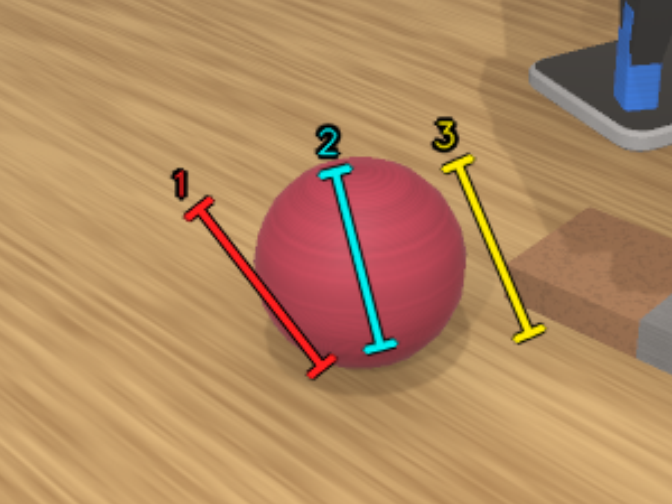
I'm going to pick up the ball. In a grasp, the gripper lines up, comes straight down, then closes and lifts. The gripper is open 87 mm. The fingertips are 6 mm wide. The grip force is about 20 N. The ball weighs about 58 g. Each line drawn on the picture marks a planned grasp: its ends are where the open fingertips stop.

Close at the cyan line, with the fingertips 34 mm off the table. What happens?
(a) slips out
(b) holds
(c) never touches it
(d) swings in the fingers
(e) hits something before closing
b
